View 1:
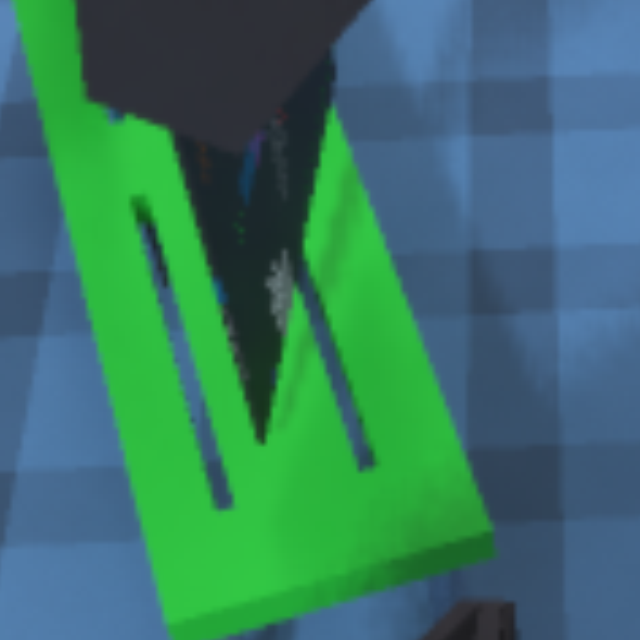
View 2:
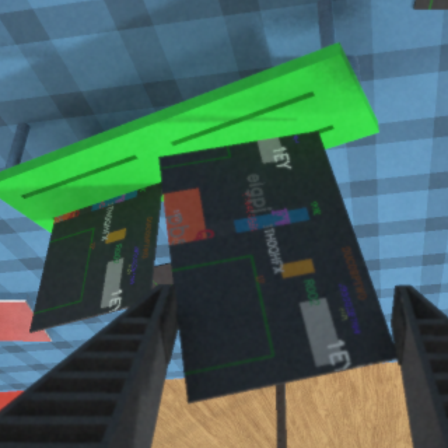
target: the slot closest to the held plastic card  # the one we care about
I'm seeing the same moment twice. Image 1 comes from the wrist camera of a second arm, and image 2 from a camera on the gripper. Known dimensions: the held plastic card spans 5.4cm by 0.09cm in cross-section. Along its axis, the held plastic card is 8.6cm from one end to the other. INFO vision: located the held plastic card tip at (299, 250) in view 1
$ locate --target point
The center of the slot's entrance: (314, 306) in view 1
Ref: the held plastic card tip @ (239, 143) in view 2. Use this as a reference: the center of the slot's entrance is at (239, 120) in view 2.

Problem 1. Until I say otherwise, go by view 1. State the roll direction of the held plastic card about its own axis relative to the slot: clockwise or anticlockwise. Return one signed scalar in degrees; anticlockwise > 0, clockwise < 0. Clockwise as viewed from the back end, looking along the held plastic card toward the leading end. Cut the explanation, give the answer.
-24
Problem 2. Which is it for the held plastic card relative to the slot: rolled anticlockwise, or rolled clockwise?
clockwise
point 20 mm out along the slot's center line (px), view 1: (289, 194)
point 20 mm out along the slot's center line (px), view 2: (238, 165)
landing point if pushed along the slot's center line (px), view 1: (311, 308)
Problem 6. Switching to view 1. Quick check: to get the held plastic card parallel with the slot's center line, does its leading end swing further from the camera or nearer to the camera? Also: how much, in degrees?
nearer, 12°
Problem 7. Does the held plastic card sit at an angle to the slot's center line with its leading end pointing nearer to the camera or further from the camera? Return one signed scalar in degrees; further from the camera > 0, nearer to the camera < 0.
12
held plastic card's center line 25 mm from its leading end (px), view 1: (274, 130)
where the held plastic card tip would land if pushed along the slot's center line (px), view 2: (240, 120)
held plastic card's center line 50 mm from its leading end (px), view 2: (268, 264)
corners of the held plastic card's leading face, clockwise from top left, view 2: (162, 155), (314, 130), (314, 132), (162, 157)
